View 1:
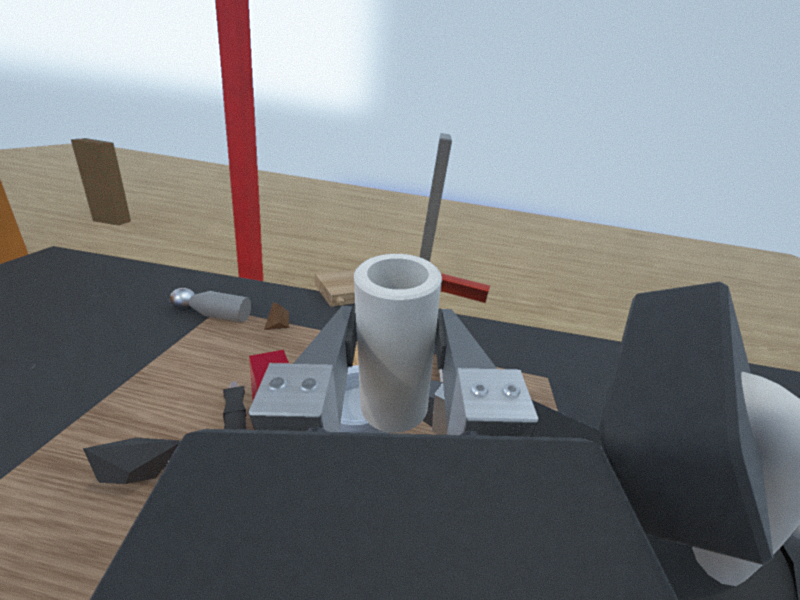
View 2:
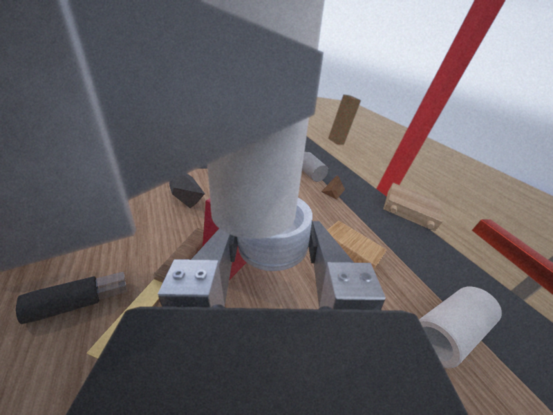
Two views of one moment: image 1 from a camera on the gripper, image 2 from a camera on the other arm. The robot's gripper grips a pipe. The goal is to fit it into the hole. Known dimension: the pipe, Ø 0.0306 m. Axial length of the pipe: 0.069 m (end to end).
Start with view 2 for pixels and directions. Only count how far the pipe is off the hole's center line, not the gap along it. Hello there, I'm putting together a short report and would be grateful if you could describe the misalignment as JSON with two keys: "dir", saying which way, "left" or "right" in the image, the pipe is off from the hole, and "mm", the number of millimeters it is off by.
{"dir": "left", "mm": 8}
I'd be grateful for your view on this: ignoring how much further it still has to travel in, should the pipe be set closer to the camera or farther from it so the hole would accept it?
farther
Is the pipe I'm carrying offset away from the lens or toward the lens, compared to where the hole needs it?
It's offset toward the lens.
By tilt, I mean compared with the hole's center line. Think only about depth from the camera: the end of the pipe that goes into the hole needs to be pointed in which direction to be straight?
Away from the camera
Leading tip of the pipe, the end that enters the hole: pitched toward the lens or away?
Toward the lens
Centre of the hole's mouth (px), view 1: (357, 392)
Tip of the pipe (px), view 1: (394, 403)
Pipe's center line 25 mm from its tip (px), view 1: (395, 364)
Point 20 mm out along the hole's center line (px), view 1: (355, 367)
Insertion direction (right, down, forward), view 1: [-0.03, 0.79, 0.61]
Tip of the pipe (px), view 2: (254, 211)
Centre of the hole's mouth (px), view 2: (273, 211)
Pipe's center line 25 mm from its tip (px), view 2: (255, 145)
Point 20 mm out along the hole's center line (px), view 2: (274, 177)
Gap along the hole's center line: 21 mm
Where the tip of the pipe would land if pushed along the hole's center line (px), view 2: (255, 252)
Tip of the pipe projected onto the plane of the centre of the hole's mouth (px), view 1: (393, 429)
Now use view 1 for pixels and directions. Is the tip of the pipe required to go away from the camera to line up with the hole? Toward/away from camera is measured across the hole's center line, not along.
Yes
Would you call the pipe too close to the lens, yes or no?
Yes
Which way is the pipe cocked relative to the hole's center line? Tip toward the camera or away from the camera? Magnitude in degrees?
Toward, 3 degrees
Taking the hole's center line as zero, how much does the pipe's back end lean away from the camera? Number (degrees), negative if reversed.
+3
